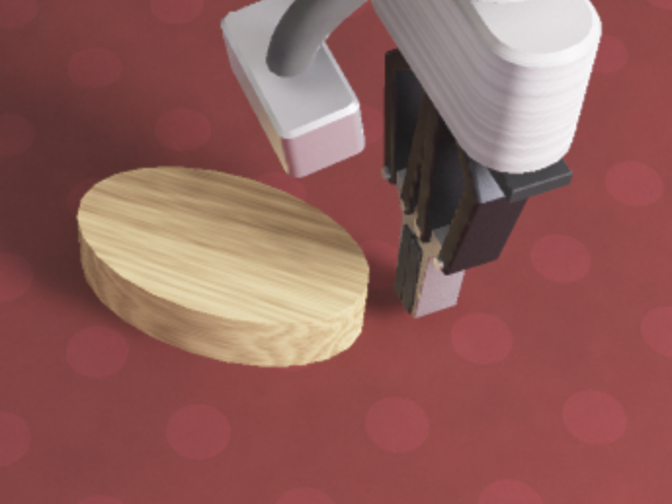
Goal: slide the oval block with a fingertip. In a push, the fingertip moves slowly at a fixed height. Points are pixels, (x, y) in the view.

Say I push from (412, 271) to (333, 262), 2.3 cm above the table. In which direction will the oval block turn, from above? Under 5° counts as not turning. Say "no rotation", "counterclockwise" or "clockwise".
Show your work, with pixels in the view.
In the view, it goes mostly left.
The center of mass is at (221, 265). Projected to the push's height, it's at (221, 249).
The push's line passes through the center of mass.
Pushing left, through the center of mass, slides it with almost no turn.
Answer: no rotation
